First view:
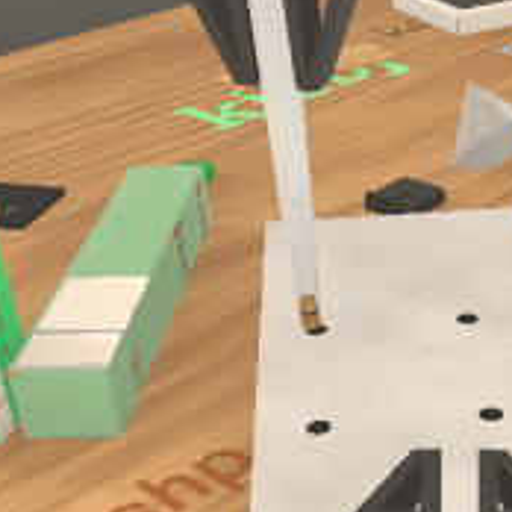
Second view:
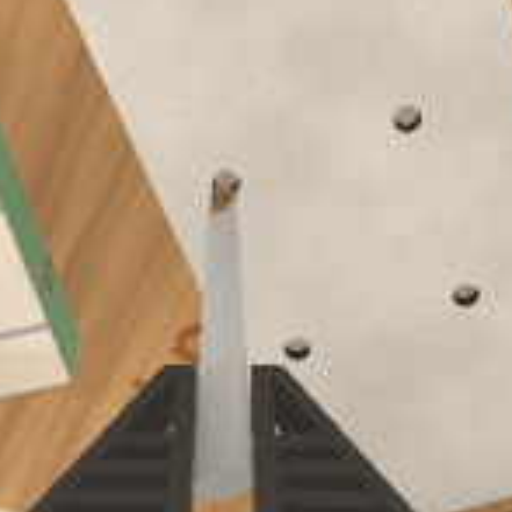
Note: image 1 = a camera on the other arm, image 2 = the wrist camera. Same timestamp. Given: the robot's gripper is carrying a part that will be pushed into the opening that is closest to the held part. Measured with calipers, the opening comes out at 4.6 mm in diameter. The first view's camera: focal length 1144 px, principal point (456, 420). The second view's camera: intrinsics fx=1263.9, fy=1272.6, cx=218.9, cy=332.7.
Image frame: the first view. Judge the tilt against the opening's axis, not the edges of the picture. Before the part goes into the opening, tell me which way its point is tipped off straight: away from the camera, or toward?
Away
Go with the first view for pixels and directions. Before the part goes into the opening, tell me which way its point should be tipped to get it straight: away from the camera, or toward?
Toward
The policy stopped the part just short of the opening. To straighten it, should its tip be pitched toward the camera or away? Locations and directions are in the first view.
Its tip should be pitched toward the camera.
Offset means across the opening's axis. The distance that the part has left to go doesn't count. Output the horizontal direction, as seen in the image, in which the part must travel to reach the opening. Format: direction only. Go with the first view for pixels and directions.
right
